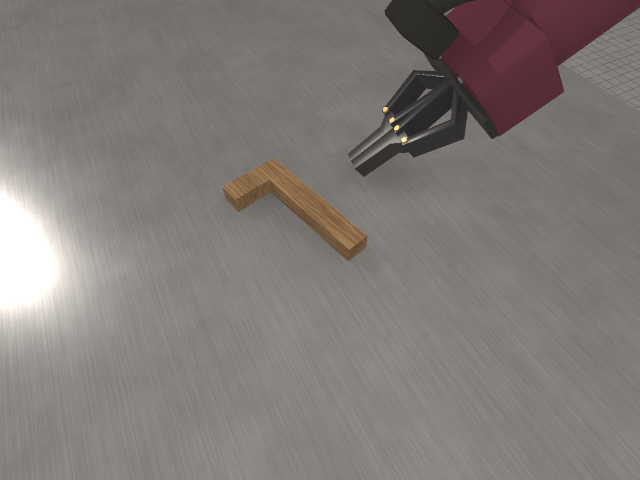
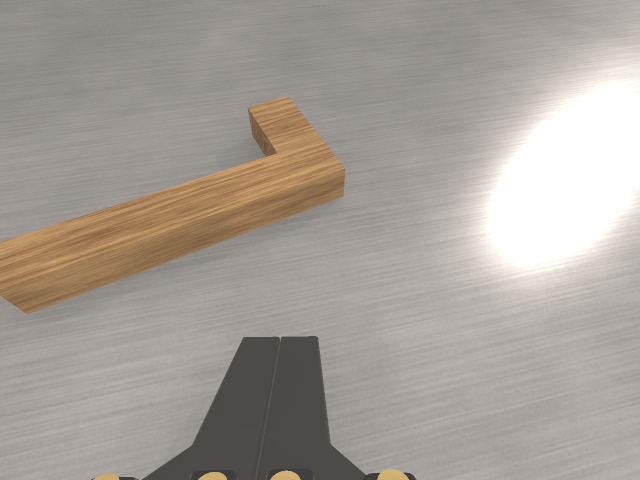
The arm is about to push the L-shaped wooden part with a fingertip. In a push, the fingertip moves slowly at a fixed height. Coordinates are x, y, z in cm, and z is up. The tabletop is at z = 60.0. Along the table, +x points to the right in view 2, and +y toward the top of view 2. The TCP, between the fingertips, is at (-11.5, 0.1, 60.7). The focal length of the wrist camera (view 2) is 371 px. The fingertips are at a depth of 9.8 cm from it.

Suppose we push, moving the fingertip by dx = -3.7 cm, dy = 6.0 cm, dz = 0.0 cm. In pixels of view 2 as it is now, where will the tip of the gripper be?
(190, 197)

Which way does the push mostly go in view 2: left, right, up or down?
up

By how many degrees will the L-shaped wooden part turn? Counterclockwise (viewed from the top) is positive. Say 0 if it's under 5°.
-24
